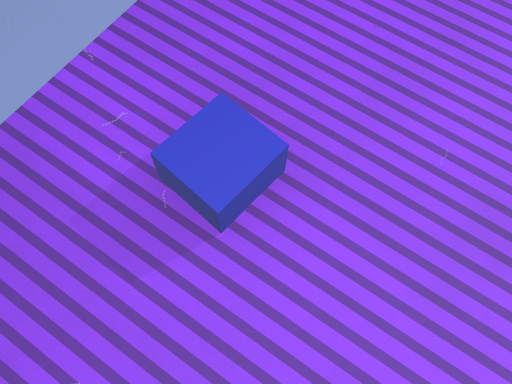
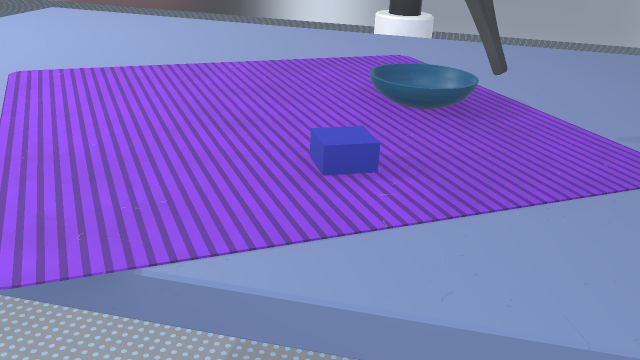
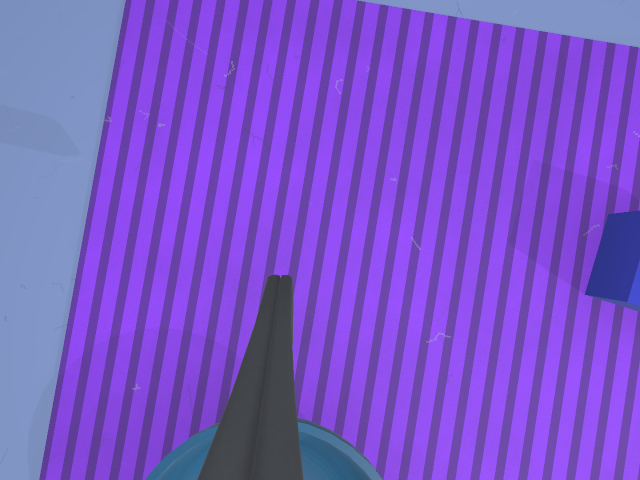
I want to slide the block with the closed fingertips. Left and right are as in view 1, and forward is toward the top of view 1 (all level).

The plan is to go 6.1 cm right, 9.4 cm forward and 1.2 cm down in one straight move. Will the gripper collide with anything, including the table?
No
